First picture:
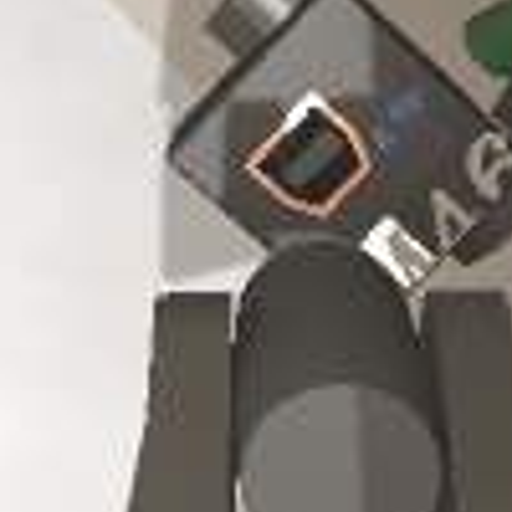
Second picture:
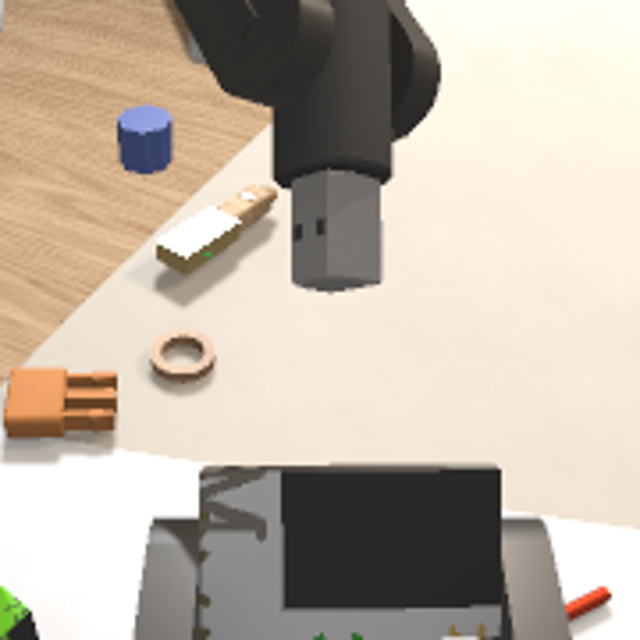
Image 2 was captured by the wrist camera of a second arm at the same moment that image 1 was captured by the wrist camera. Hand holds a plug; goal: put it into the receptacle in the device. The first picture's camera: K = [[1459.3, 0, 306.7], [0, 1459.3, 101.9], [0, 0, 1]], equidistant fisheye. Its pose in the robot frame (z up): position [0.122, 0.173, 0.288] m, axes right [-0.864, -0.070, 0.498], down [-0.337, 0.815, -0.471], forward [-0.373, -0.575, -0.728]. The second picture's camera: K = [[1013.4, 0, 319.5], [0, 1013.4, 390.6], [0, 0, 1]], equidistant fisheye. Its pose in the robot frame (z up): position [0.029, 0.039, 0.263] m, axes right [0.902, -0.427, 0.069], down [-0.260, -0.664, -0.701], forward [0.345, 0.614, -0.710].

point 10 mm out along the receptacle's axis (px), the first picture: [316, 185]
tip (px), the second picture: [333, 285]
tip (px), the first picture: [316, 277]
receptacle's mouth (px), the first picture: [313, 160]
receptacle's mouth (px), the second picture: [370, 465]
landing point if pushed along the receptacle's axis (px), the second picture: [334, 465]
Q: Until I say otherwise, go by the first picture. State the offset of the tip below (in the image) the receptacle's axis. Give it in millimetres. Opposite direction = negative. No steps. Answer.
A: 5.6
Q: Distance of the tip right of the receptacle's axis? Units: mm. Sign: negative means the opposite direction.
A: -0.4
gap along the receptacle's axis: 19.8 mm
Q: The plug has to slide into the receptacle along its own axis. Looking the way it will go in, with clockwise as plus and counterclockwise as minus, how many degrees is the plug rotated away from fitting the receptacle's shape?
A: -42.8°
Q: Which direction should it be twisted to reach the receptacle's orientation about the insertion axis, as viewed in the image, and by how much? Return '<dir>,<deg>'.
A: clockwise,42.8
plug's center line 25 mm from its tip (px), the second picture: [331, 73]
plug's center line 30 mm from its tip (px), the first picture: [333, 415]
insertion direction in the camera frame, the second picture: [0.01, 1.00, -0.07]
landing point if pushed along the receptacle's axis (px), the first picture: [308, 217]
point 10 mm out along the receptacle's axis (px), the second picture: [369, 369]
